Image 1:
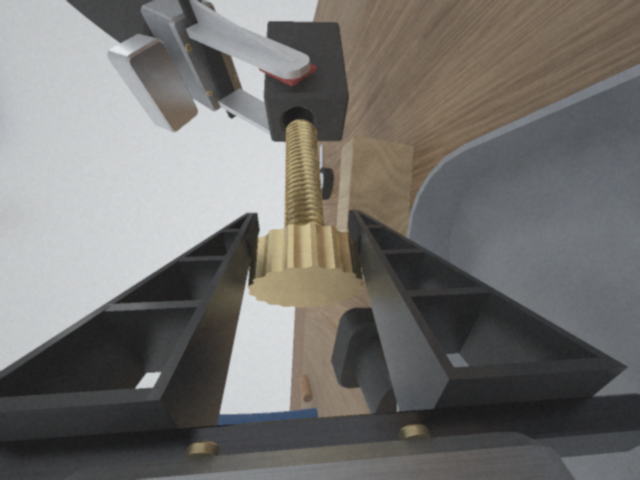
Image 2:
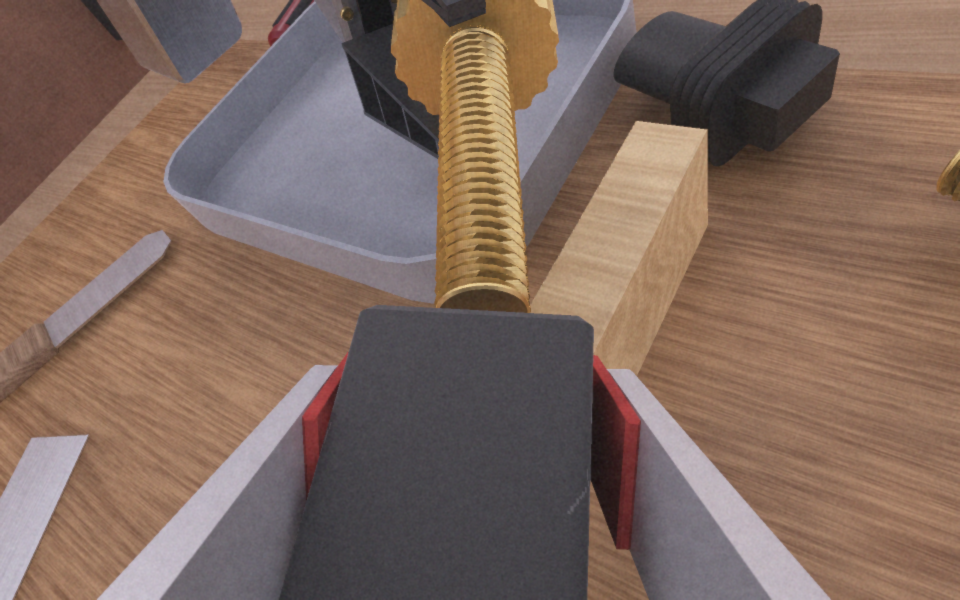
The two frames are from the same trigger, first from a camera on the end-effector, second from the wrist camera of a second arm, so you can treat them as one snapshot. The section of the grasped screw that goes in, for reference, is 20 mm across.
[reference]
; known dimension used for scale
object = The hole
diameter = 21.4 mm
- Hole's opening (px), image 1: [298, 122]
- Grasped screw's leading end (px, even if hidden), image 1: [301, 132]
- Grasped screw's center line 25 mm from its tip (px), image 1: [302, 159]
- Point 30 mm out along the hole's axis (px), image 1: [299, 158]
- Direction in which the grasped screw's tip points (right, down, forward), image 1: [-0.06, -0.85, 0.52]
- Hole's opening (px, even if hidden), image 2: [487, 361]
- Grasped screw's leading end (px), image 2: [482, 314]
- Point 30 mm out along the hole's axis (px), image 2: [504, 238]
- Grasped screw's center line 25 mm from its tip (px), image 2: [480, 221]
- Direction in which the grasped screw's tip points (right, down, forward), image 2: [0.02, 0.83, -0.56]
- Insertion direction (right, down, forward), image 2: [-0.13, 0.83, -0.54]
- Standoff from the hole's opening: 11 mm
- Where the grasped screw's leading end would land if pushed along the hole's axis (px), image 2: [475, 364]
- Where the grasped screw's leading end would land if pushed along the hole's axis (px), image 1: [300, 119]

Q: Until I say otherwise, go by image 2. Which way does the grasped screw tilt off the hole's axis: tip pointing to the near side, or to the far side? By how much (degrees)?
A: Near side, 2°

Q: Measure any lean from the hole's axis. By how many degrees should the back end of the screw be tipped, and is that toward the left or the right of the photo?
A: 8°, toward the right.

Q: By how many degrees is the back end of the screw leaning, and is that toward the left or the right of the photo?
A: 8°, toward the left.

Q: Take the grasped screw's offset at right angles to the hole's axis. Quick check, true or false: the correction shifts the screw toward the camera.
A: True

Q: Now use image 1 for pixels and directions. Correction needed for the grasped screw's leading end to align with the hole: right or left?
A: Left

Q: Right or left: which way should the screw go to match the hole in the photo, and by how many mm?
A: Left, 1 mm
